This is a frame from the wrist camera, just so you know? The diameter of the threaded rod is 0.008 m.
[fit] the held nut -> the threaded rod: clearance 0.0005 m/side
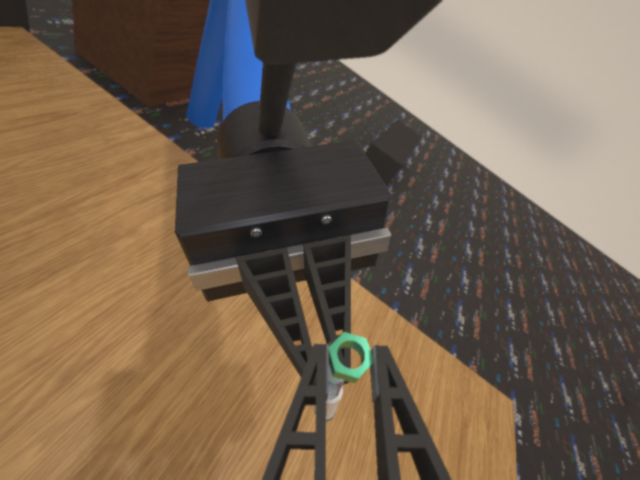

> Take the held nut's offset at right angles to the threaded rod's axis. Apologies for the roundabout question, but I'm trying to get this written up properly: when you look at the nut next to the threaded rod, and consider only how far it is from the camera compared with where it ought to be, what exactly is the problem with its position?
It's too far from the camera
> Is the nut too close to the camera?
No.
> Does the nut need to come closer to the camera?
Yes.
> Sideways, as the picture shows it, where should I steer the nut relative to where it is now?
Further left
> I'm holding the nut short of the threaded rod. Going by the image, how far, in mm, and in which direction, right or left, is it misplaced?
3.1 mm, right
